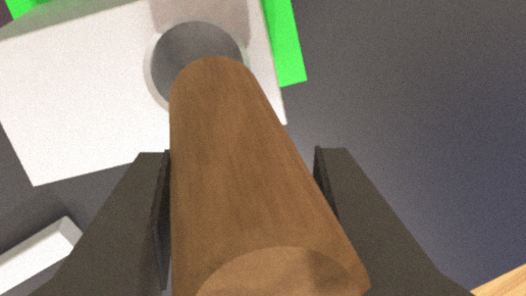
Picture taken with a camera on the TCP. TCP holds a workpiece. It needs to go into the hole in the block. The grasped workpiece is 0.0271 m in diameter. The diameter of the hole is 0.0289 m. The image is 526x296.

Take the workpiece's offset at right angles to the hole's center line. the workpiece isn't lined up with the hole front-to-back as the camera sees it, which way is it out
back, away from the camera
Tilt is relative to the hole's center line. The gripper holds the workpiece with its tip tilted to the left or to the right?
The tip is tilted to the left.
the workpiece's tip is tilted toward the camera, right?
no
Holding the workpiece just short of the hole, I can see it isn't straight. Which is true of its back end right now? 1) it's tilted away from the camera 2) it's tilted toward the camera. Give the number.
2
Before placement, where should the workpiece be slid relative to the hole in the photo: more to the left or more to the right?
It should be slid more to the left.
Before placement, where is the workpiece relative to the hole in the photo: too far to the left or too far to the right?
It's too far to the right.
